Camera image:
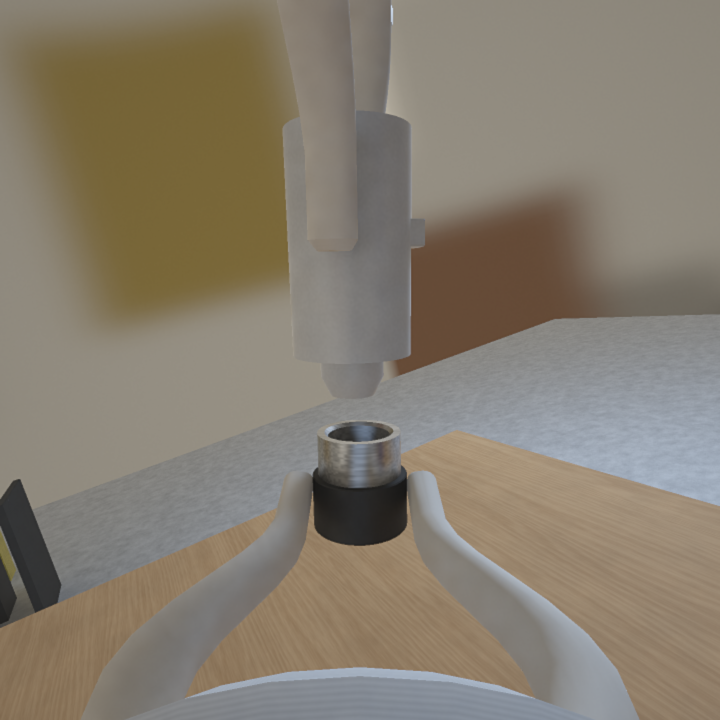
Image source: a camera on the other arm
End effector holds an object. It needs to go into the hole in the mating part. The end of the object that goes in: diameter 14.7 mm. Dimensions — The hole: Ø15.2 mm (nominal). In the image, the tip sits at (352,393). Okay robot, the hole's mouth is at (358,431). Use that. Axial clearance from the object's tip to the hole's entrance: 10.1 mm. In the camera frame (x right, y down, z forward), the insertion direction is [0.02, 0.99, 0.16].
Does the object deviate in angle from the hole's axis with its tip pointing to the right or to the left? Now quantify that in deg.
0°

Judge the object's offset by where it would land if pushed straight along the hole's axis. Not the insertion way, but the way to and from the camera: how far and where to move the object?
3.4 mm farther from the camera

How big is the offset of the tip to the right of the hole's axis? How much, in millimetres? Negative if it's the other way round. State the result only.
-1.3

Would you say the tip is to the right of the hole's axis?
no
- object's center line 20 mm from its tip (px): (350,308)
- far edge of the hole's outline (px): (358,422)
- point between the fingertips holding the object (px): (348,254)
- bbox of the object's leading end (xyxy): [331, 389, 374, 398]
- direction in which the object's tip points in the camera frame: [0.02, 0.99, 0.16]
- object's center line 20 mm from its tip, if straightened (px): (350,308)
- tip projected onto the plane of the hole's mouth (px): (353,435)
